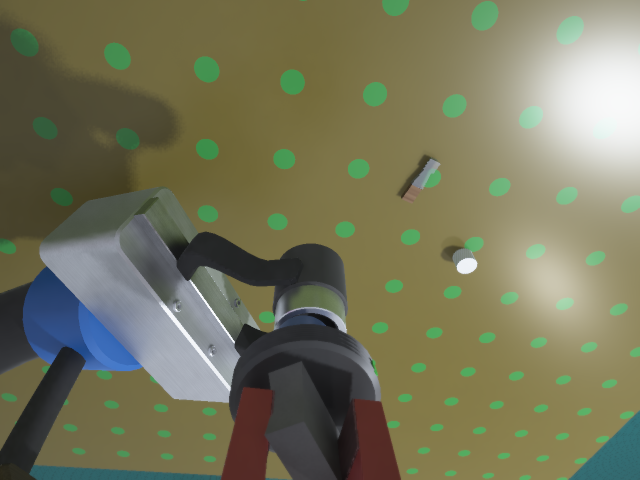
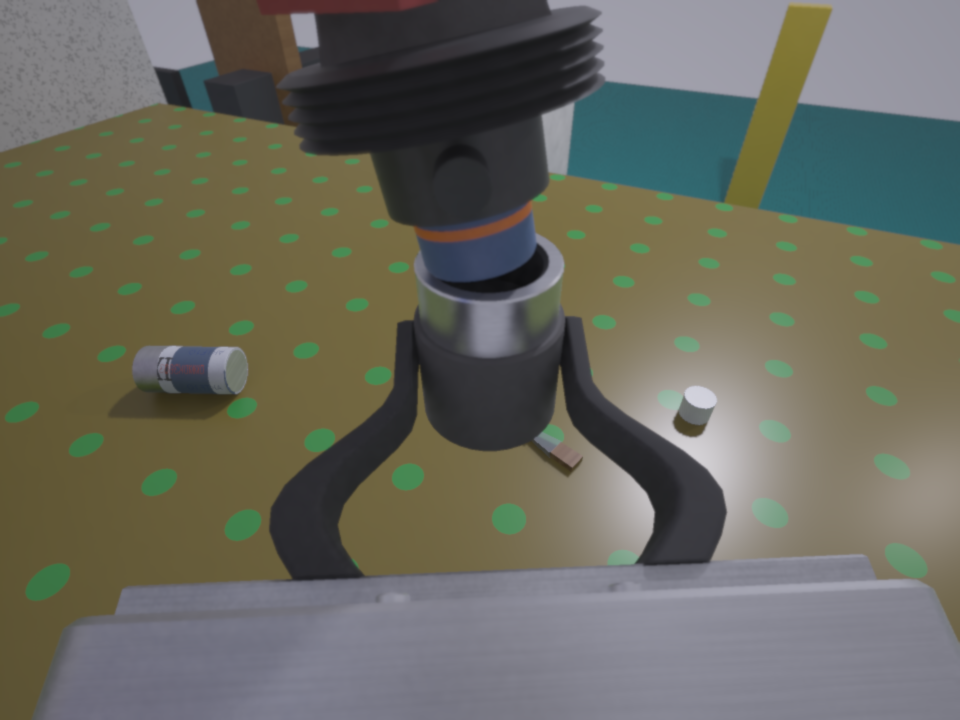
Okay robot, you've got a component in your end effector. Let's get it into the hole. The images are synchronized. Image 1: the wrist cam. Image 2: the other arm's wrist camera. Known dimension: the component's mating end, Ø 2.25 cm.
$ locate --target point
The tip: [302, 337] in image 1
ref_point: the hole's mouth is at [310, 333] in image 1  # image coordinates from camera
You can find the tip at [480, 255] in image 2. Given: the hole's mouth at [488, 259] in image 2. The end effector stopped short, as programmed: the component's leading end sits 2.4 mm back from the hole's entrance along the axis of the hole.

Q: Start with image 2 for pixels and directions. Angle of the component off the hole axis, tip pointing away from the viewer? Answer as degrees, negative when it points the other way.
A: -7
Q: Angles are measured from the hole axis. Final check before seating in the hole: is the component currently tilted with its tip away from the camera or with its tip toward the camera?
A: It is tilted with its tip 7° toward the camera.
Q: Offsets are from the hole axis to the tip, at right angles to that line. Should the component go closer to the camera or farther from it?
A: Farther
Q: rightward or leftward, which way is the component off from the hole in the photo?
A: leftward
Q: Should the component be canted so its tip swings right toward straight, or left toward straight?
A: Left
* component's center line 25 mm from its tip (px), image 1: [304, 379]
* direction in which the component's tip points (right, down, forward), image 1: [-0.07, -0.40, 0.91]
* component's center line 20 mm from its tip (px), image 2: [459, 151]
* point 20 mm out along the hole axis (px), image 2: [488, 161]
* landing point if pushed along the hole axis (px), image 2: [481, 266]
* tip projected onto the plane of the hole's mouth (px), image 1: [302, 332]
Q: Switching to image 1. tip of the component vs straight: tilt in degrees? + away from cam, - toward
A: +12°
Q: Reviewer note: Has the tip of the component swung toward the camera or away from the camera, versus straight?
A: The tip has swung 12° away from the camera.
